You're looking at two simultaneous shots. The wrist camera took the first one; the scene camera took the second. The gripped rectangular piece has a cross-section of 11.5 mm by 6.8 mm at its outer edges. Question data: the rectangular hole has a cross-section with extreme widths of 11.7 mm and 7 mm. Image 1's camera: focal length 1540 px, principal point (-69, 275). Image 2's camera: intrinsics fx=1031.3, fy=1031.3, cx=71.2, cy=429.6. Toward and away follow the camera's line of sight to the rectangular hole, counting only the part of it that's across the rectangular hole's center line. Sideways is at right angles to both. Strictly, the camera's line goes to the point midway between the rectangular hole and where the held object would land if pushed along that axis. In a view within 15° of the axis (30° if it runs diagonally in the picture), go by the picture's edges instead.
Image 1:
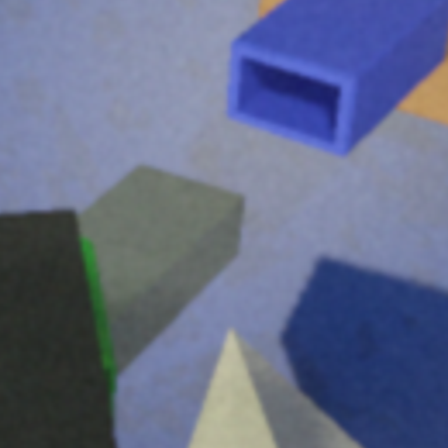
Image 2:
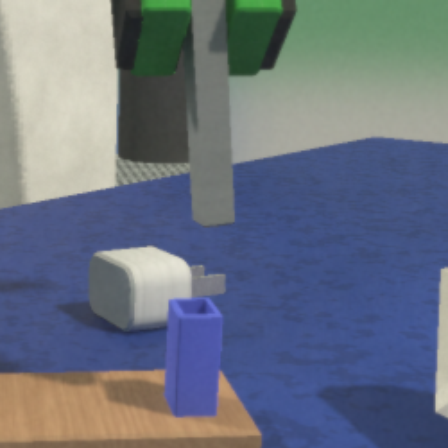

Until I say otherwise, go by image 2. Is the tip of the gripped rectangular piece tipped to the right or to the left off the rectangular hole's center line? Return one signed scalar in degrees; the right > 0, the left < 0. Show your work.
Tip at (213, 223)
30 mm back along its center line: (206, 78)
If it were straight, that would be at (221, 77)
The difference has a component of 15.8 px to the left
At about 4.86 px/mm, that's 15.8 / 4.86 = 3.3 mm
Its rear end leans asin(3.3 / 30) = 6° that way, so its tip points to the right
Answer: 6
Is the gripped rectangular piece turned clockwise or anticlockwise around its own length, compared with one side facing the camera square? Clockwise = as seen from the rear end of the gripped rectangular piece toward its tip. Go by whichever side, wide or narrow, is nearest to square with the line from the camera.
Anticlockwise
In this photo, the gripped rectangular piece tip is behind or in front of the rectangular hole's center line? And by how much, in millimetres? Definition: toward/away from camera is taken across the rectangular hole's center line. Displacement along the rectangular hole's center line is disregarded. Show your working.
Image 2: tip at (213, 223), rectangular hole at (195, 306)
Image 1: tip at (191, 207), rectangular hole at (287, 99)
Let g be the gap along the axis, d the offset away from image 2's camera, and s the offset to the right in image 2
s ≈ 2.9 mm
In image 2 it looks 18.2 mm out along the axis: 0.96 g + 0.27 d = 18.2
In image 1 it looks 1.7 mm across the axis (down is positive): 0.91 d + 0.41 s = 1.7
Solving: g = 18.8 mm, d = 0.6 mm
Answer: 0.6 mm behind
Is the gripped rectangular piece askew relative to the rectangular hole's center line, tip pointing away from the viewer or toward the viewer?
Toward
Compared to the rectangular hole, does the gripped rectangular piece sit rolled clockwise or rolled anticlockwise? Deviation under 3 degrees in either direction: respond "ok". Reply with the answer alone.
ok
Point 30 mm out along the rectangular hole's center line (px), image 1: (130, 237)
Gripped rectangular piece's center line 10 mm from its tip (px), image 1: (143, 250)
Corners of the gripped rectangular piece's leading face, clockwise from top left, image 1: (146, 167), (242, 196), (237, 247), (142, 217)
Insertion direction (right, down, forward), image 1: [0.63, -0.50, 0.59]
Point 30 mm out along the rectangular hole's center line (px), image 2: (202, 170)
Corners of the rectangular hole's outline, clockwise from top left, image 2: (175, 300), (205, 299), (216, 313), (184, 314)
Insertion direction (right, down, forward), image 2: [-0.01, 0.92, 0.39]
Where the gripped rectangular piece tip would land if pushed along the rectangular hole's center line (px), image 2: (208, 306)
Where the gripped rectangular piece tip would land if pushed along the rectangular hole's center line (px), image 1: (284, 123)
